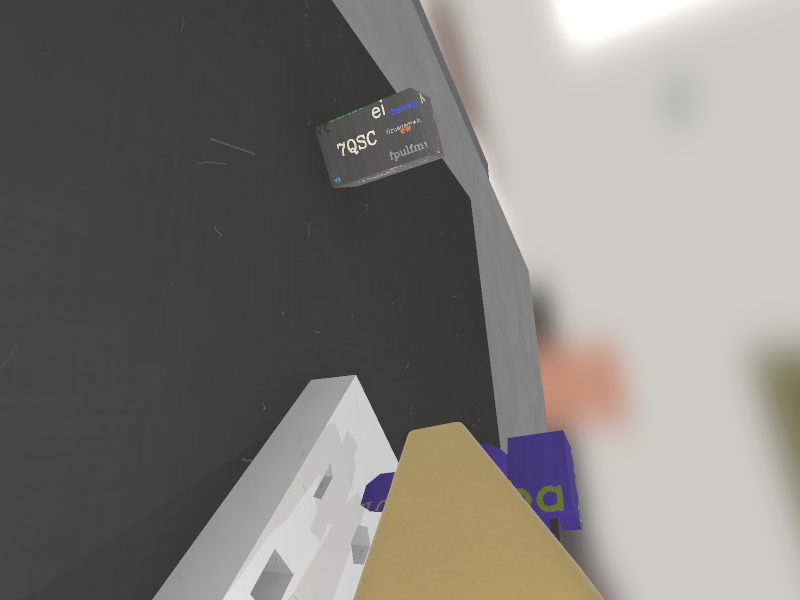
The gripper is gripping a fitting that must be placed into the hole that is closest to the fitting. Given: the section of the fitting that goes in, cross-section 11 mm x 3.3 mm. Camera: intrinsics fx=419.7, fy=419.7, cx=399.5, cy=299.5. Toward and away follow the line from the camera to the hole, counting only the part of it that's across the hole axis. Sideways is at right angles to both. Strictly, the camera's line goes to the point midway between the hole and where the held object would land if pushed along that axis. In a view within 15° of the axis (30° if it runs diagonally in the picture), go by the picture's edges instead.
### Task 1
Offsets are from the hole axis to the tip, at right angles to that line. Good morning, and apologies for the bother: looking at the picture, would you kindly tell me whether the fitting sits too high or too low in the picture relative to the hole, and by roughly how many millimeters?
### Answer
Too low, by 3.2 mm
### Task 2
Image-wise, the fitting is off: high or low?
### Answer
Low
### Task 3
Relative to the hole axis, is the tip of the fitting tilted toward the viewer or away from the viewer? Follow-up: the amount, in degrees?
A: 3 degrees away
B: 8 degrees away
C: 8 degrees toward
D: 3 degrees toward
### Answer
A
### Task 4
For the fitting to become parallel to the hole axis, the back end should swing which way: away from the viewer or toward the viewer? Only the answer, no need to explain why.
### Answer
Away
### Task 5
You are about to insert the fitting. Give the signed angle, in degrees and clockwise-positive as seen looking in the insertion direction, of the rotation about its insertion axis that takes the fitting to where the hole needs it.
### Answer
+6°
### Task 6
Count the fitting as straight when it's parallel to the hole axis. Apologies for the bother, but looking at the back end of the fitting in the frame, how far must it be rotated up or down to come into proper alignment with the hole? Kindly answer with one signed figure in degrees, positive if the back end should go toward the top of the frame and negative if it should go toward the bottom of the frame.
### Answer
-5°
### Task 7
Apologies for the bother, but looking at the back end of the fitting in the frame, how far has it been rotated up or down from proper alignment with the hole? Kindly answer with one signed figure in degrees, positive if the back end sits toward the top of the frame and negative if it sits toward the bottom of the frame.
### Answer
+5°
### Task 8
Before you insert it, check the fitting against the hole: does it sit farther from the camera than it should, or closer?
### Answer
Farther
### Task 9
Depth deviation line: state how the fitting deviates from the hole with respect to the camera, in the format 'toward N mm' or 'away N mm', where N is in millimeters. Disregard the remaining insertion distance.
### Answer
away 3.3 mm
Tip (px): (364, 496)
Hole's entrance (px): (324, 483)
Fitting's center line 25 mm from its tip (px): (446, 488)
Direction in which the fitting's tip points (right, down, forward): [-0.86, 0.28, 0.42]
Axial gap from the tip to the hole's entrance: 11.6 mm
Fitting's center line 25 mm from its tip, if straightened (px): (449, 498)
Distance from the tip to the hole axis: 4.6 mm
